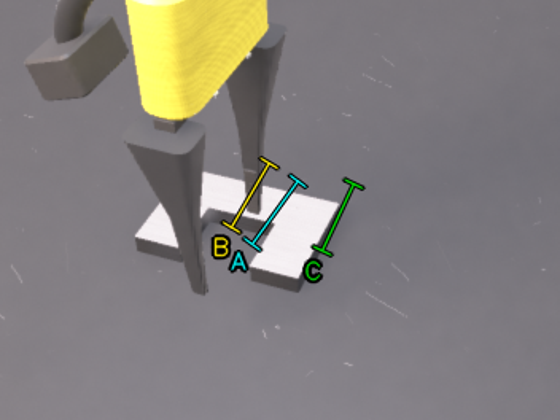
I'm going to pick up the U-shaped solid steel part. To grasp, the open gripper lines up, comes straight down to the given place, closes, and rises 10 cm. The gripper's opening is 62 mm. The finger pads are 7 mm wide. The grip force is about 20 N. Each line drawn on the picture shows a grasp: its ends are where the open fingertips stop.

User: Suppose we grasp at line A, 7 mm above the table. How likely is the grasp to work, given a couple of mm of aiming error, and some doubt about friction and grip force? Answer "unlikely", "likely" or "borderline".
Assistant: likely
